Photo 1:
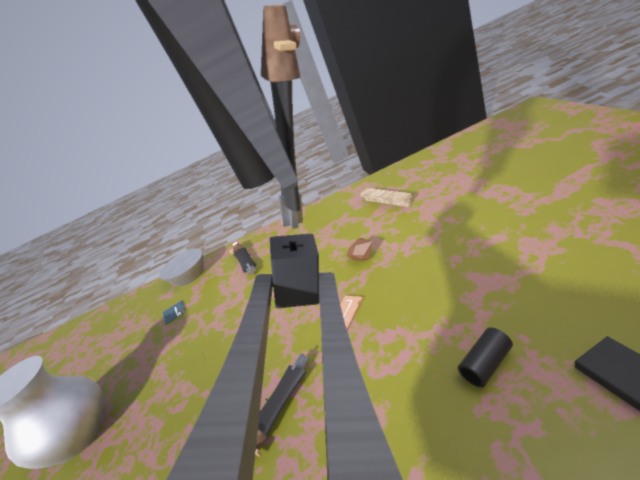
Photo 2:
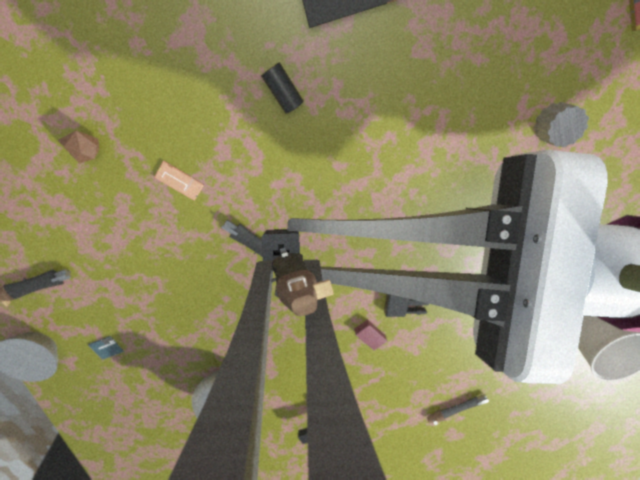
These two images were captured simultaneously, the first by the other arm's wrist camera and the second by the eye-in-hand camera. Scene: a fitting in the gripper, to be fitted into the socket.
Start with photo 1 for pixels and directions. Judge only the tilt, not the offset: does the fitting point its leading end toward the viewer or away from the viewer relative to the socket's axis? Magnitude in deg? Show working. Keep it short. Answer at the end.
If it were straight, the fitting would be seen about 63° from end-on
It's seen about 58° from end-on
Its rear end leans 63 - 58 = 5° toward the viewer, so its leading end points away from the viewer
=> Away, 5°
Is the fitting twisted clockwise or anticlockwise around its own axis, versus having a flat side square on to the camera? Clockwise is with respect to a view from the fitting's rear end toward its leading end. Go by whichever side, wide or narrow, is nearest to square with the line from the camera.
Anticlockwise
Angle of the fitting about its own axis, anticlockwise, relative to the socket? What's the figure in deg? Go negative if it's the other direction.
14
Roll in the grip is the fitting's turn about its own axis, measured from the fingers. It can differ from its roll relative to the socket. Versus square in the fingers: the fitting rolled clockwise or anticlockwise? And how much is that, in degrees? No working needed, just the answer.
Anticlockwise, 14°
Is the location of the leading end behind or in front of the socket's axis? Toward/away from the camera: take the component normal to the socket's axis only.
In front
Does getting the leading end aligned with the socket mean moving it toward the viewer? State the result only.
No
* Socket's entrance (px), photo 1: [293, 245]
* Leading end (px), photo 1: [292, 223]
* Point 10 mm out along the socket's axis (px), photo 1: [291, 223]
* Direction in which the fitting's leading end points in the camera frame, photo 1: [0.03, 0.82, 0.57]
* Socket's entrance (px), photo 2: [281, 252]
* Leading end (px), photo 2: [284, 256]
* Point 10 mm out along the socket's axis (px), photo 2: [280, 256]
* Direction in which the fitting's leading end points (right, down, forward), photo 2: [-0.17, -0.15, 0.97]
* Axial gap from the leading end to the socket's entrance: 11.1 mm
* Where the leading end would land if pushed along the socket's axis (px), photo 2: [285, 252]
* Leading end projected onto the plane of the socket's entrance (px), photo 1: [293, 248]
